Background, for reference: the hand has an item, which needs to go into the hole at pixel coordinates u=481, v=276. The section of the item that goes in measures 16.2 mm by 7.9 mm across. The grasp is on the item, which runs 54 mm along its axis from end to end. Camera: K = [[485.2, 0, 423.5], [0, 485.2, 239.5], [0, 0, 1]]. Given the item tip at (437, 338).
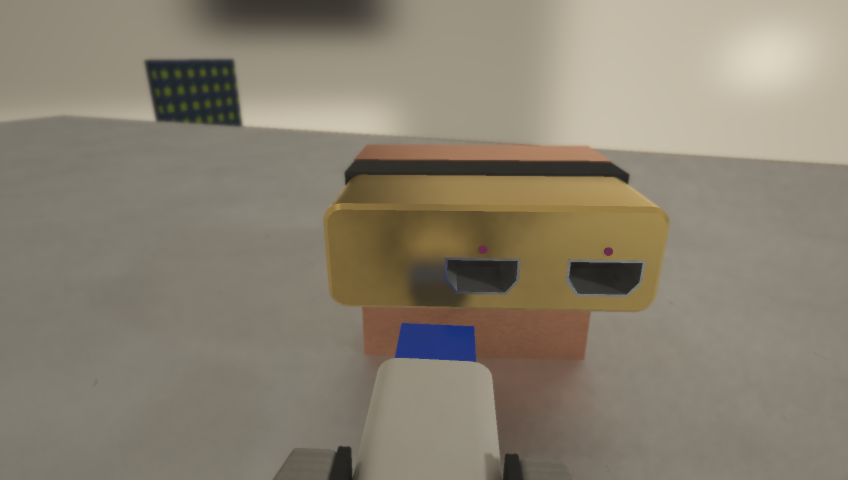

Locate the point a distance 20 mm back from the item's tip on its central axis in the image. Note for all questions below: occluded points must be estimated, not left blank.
(433, 400)
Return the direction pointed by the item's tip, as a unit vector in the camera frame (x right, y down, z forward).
[0.06, -0.39, 0.92]
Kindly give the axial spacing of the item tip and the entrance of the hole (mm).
10.5
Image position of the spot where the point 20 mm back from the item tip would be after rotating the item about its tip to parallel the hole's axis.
(435, 397)
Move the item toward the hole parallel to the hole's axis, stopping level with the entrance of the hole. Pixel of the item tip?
(438, 315)
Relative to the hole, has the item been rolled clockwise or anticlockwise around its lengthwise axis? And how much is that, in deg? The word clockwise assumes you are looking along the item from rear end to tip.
1° clockwise
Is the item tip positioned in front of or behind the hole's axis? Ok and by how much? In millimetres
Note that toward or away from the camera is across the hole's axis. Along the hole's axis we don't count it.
10.1 mm behind
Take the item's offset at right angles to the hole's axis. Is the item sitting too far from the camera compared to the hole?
Yes
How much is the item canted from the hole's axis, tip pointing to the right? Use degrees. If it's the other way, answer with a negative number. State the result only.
1
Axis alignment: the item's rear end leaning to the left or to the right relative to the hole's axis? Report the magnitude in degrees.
1° left
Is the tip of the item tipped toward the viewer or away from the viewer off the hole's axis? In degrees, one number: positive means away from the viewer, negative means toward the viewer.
-2
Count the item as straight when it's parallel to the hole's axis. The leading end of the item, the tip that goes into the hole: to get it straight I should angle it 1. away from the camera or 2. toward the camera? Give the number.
1
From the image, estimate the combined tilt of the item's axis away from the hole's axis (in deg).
2
